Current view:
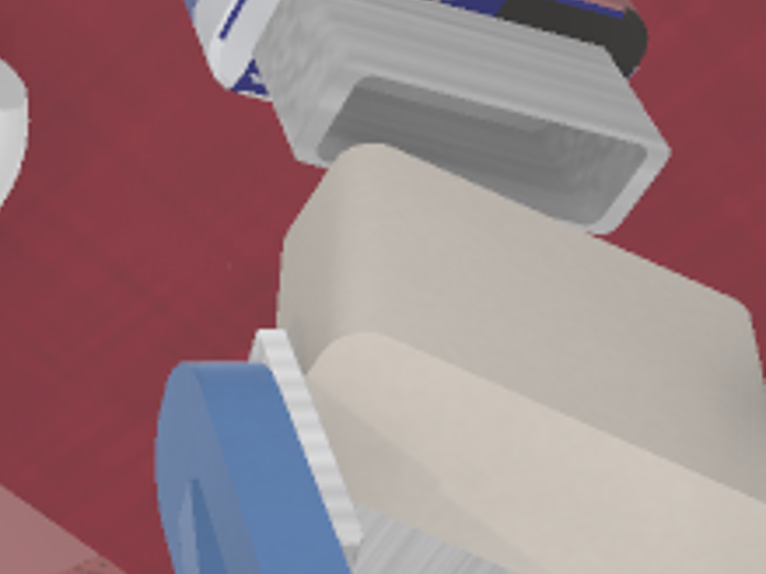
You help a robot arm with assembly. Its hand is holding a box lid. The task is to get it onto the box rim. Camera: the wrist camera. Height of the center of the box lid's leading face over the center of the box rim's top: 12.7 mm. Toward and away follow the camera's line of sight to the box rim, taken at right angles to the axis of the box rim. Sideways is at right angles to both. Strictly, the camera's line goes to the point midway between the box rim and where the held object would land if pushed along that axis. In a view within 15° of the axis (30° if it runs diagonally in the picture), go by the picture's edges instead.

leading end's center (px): [512, 284]
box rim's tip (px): [482, 152]
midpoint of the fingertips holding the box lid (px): [512, 395]
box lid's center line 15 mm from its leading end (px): [522, 430]
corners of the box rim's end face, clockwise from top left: [345, 61], [677, 147], [609, 237], [287, 158]
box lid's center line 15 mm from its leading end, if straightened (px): [598, 454]
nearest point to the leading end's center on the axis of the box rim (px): [547, 275]
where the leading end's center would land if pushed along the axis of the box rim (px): [449, 162]

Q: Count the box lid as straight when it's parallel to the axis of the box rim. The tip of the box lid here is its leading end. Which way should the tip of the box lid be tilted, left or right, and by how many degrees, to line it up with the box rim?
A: Left, 11 degrees

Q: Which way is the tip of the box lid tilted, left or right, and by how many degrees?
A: Right, 11 degrees

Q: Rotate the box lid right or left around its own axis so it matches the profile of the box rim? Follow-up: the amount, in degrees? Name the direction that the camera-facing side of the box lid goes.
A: 1 degree left

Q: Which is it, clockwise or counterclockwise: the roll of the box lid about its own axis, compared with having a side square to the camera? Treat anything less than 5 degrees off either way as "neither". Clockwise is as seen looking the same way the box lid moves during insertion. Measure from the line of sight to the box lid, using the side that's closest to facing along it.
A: clockwise

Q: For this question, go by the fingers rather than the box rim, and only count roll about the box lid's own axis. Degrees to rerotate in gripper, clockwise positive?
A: -18°

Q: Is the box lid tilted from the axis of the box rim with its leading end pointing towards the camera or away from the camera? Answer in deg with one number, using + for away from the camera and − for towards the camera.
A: 14

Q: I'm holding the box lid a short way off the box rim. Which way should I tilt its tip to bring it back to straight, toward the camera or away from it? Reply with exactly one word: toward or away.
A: toward
